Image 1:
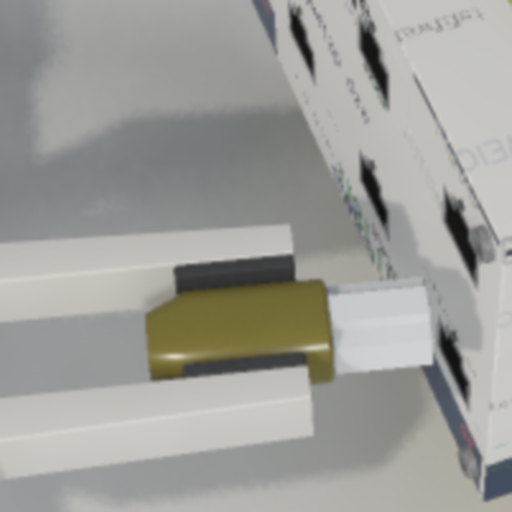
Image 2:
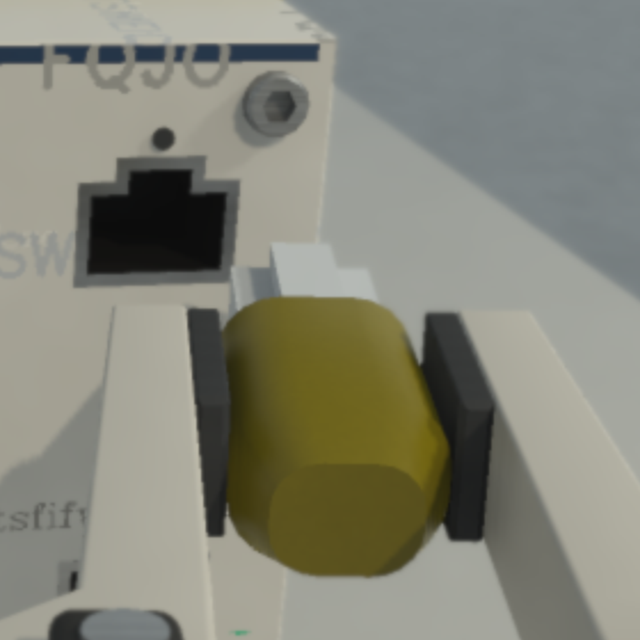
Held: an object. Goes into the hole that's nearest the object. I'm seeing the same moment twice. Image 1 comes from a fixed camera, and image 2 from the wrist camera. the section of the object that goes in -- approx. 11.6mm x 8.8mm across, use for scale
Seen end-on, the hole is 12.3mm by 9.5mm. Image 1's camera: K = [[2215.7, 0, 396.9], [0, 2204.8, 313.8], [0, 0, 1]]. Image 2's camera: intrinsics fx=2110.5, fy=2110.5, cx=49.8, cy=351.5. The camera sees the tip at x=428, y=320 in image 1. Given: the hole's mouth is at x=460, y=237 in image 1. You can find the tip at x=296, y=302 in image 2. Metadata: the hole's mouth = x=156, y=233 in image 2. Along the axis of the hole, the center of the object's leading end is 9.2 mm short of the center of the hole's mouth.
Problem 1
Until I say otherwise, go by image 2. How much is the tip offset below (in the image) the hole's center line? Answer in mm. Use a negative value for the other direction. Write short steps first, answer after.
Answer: Tip at x=296, y=302, hole at x=156, y=233
Gap along the axis ≈ 9.2 mm
Pushed straight in, it lands at x=263, y=267
Its miss has a component of 42.0 px toward the bottom of the picture
Scale that way ≈ 10.63 px/mm
Offset = 42.0 / 10.63 = 4.0 mm
So: +4.0

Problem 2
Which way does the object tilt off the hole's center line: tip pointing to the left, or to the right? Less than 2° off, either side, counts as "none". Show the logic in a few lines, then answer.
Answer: Tip at x=296, y=302
30 mm back along its center line: x=329, y=446
If it were straight, that would be at x=429, y=445
The difference has a component of 95.3 px to the left
At about 13.06 px/mm, that's 95.3 / 13.06 = 7.3 mm
Its back end leans asin(7.3 / 30) = 14° that way, so its tip points to the right
So: right

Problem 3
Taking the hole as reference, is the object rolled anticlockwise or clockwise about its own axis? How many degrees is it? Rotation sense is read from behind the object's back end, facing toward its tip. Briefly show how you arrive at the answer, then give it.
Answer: Across its tip, its midline runs from x=229, y=301 to x=364, y=304
Matched to the hole, that would run from x=229, y=299 to x=364, y=306
So it's rolled about 2° anticlockwise
So: anticlockwise, 2°

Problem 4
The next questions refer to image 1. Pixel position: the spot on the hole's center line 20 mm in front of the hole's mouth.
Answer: x=337, y=276

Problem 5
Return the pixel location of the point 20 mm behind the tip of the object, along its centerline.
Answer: x=296, y=333

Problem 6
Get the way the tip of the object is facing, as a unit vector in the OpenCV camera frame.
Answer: [0.99, -0.10, 0.07]

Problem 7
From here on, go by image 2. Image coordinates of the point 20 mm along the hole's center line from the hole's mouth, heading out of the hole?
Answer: x=222, y=313

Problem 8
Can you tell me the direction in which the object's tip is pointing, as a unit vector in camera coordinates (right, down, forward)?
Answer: [0.03, -0.37, 0.93]

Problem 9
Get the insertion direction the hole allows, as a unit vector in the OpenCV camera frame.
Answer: [-0.22, -0.37, 0.90]

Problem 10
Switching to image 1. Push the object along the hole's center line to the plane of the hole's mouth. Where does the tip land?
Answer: x=485, y=302

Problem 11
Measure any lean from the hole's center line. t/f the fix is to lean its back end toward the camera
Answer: true

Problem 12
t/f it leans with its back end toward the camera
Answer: false

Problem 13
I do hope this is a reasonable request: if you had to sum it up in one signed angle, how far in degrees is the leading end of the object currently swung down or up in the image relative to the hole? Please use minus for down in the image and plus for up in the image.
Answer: -12°

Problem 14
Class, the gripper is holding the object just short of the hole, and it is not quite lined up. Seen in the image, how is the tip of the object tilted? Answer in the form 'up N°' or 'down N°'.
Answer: down 12°
